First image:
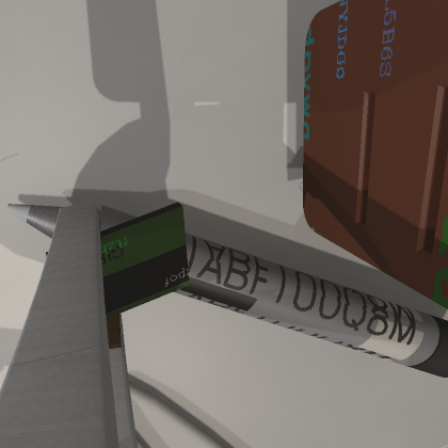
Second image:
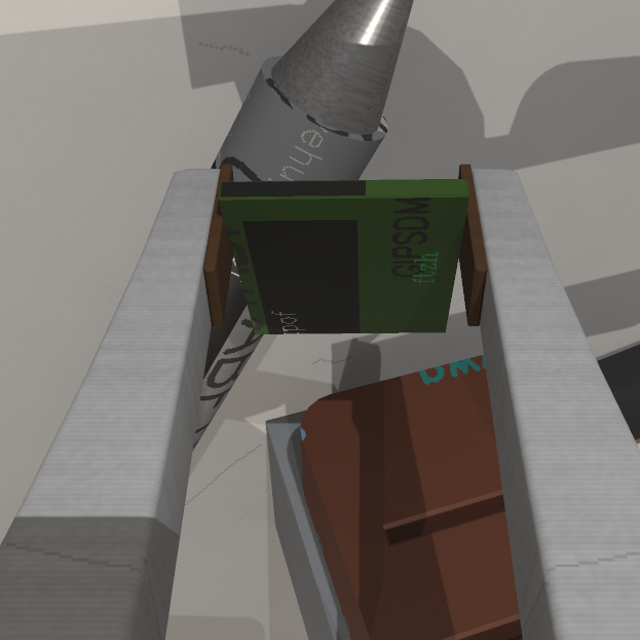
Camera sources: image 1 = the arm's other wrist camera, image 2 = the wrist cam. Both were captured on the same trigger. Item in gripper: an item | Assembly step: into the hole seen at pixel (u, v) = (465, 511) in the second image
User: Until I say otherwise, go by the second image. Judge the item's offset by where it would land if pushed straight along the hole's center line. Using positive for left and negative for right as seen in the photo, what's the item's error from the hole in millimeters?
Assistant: +18 mm
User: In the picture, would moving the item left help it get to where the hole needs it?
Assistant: No
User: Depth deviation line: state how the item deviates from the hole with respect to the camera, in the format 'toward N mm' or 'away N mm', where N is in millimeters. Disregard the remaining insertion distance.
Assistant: away 4 mm
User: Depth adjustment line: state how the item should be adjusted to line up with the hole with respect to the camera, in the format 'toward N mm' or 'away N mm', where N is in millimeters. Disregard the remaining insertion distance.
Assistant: toward 4 mm
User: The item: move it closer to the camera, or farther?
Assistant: Closer
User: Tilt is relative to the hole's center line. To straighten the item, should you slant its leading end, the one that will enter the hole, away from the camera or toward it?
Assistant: toward
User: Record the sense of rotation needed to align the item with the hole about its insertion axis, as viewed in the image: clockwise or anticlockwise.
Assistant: anticlockwise
